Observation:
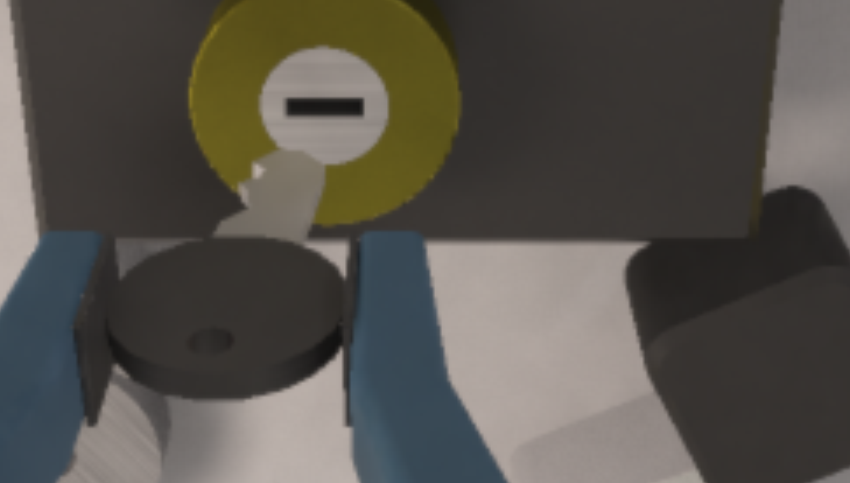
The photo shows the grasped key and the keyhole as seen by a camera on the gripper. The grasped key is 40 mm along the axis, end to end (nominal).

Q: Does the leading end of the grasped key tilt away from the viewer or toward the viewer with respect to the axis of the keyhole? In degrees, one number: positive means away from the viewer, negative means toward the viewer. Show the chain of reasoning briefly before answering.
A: If it were straight, the grasped key would be seen about 26° from end-on
It's seen about 31° from end-on
Its rear end leans 31 - 26 = 5° away from the viewer, so its leading end points toward the viewer
Answer: -5
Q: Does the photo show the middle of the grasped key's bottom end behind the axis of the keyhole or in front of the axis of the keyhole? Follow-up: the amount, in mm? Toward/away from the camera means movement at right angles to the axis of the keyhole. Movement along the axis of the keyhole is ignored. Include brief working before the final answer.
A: Leading end at (291, 157), keyhole at (324, 107)
Gap along the axis ≈ 10.3 mm
Pushed straight in, it lands at (298, 118)
Its miss has a component of 15.2 px away from the viewer
Scale that way ≈ 8.07 px/mm
Offset = 15.2 / 8.07 = 1.9 mm
Answer: Behind, 1.9 mm
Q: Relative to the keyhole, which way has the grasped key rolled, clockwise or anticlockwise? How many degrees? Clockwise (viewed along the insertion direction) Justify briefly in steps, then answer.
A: Across its leading end, its midline runs from (279, 157) to (303, 158)
Matched to the keyhole, that would run from (279, 157) to (303, 158)
So it's rolled about 0°
Answer: 0 degrees
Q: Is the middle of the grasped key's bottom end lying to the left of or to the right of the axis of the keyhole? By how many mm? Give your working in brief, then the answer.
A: Leading end at (291, 157), keyhole at (324, 107)
Gap along the axis ≈ 10.3 mm
Pushed straight in, it lands at (298, 118)
Its miss has a component of 23.6 px to the left
Scale that way ≈ 8.87 px/mm
Offset = 23.6 / 8.87 = 2.7 mm
Answer: Left, 2.7 mm
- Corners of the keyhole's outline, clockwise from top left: (284, 97), (364, 97), (364, 117), (285, 117)
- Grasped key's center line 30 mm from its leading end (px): (226, 319)
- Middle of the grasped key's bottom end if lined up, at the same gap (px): (318, 146)
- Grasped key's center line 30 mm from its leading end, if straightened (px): (263, 305)
